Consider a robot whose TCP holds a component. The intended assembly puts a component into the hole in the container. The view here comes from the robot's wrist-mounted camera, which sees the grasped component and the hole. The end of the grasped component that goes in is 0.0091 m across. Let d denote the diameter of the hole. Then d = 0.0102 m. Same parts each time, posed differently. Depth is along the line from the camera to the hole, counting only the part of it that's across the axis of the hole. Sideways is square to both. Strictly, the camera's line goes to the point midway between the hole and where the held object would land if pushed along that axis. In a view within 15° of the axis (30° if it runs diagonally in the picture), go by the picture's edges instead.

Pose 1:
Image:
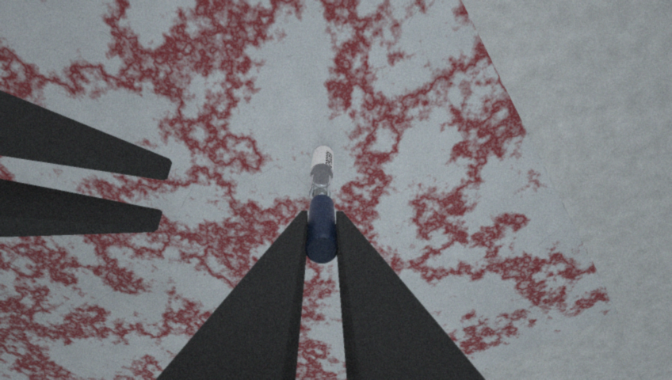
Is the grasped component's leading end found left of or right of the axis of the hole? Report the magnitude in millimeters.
1 mm right
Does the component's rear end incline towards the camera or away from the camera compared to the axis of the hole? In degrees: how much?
10 degrees towards
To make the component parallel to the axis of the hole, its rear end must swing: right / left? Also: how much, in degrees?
1 degree left
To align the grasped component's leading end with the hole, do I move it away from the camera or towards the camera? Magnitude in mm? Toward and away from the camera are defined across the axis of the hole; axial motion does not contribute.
5 mm away
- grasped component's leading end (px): [321, 193]
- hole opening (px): [319, 194]

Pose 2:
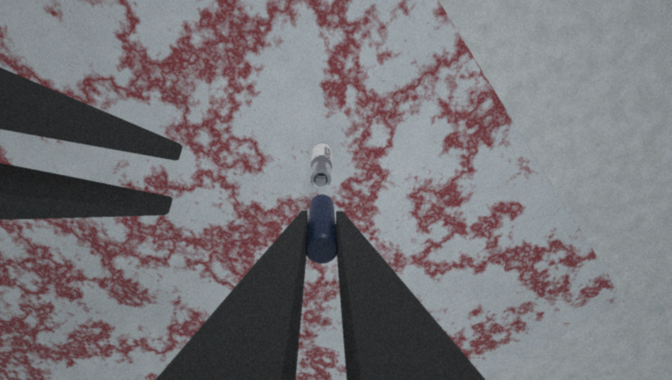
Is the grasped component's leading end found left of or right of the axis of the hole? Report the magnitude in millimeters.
1 mm right
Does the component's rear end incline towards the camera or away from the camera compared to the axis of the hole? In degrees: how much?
5 degrees towards
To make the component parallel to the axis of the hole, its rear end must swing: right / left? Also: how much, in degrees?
0 degrees
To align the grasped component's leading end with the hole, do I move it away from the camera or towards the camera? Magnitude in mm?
1 mm towards
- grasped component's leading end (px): [321, 193]
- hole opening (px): [320, 179]

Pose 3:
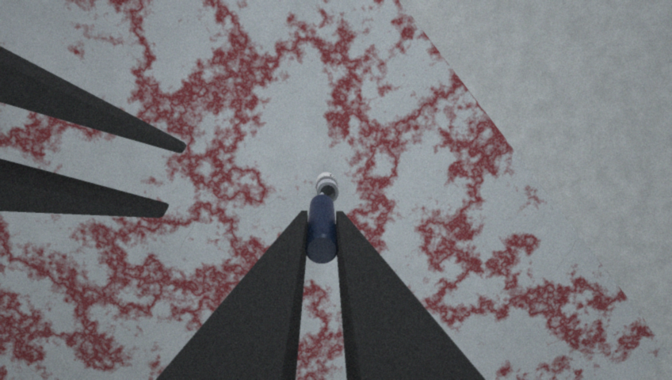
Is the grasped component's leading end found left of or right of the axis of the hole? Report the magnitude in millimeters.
4 mm left
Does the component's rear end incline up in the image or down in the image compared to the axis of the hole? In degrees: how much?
10 degrees down
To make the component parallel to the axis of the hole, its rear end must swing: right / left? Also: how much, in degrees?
0 degrees
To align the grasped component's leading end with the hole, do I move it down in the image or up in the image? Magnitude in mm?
1 mm down
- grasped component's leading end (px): [321, 193]
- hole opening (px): [327, 192]

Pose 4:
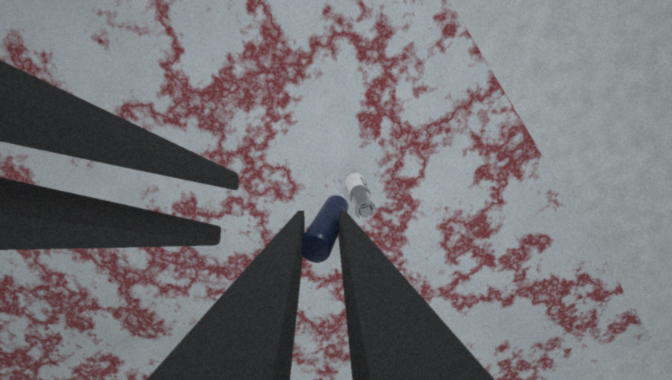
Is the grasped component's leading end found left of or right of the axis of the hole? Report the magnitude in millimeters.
12 mm left
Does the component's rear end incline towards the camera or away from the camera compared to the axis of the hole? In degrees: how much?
4 degrees towards
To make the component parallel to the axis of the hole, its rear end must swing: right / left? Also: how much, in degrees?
12 degrees right
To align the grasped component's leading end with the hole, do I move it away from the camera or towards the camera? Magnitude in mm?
20 mm away
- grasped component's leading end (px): [342, 194]
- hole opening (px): [365, 210]

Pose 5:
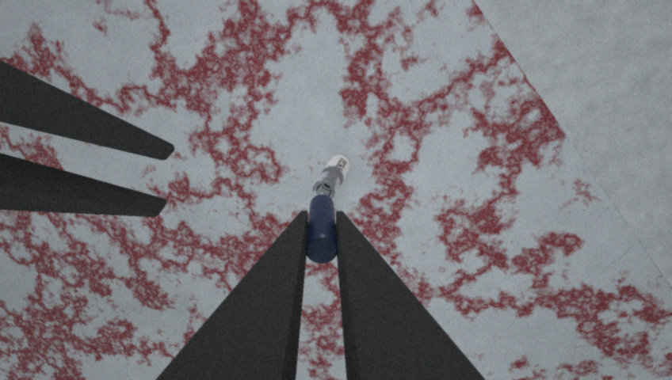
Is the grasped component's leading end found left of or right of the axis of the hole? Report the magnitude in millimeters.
0 mm
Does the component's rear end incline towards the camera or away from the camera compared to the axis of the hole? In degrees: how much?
6 degrees towards
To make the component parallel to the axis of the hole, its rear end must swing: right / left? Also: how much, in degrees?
9 degrees left
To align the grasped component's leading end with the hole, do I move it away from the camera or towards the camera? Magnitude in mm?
2 mm towards
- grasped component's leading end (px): [321, 193]
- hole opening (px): [323, 191]

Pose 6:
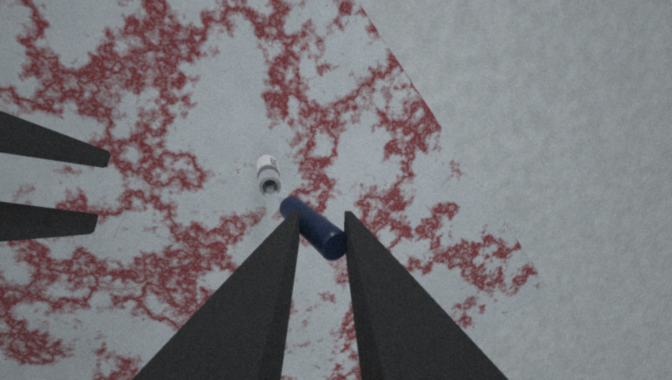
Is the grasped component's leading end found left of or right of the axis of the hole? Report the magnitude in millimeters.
4 mm right
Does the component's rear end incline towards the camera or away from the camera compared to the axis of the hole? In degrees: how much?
2 degrees away
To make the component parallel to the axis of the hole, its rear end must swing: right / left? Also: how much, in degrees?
15 degrees left
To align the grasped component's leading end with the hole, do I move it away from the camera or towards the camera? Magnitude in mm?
1 mm towards
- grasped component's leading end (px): [277, 196]
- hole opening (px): [270, 187]

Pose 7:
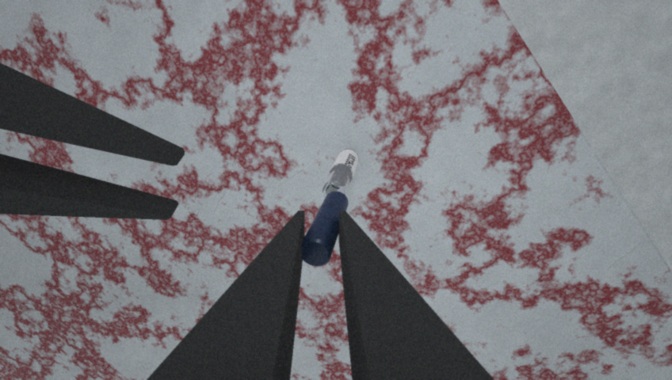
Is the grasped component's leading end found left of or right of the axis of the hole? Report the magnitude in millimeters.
4 mm right
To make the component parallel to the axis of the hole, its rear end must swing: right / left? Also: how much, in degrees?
1 degree right
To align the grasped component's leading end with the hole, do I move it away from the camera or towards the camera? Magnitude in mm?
5 mm away
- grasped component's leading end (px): [342, 187]
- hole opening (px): [333, 191]

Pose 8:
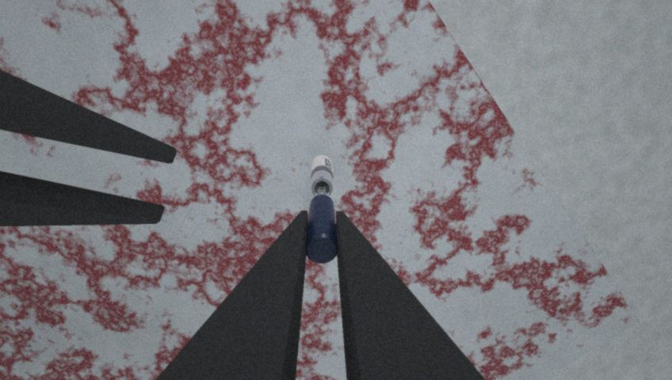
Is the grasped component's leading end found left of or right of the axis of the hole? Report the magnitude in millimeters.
0 mm
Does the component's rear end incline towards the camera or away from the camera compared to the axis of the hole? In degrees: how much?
0 degrees
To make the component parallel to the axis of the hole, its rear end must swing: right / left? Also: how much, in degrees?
0 degrees
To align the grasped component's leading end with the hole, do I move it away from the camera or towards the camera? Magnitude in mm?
0 mm
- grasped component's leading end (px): [321, 193]
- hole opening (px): [322, 188]
